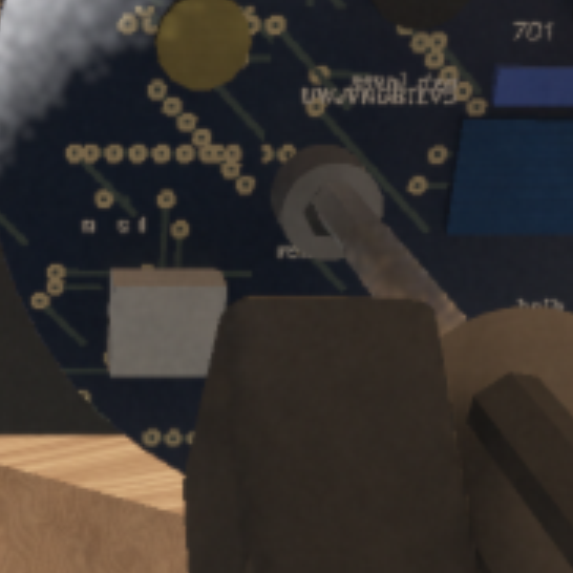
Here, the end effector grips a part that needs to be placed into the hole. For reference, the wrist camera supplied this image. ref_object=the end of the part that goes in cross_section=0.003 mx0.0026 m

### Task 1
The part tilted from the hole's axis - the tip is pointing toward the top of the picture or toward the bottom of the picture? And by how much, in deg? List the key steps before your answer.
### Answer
Tip at x=333, y=201
30 mm back along its center line: x=461, y=363
If it were straight, that would be at x=453, y=382
The difference has a component of 19.5 px toward the top of the picture
At about 19.16 px/mm, that's 19.5 / 19.16 = 1.0 mm
Its back end leans asin(1.0 / 30) = 2° that way, so its tip points toward the bottom of the picture
Answer: 2° down
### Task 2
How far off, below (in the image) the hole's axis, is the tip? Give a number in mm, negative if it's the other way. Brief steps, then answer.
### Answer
Tip at x=333, y=201, hole at x=332, y=212
Gap along the axis ≈ 0.2 mm
Pushed straight in, it lands at x=333, y=200
Its miss has a component of 12.1 px toward the top of the picture
Scale that way ≈ 14.77 px/mm
Offset = 12.1 / 14.77 = 0.8 mm
Answer: -0.8
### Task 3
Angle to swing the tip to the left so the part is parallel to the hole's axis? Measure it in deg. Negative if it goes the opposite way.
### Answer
0
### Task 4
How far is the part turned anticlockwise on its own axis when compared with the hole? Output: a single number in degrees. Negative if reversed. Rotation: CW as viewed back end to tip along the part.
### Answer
0
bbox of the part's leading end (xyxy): [312, 181, 355, 220]
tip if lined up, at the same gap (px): x=332, y=213
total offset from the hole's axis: 0.8 mm
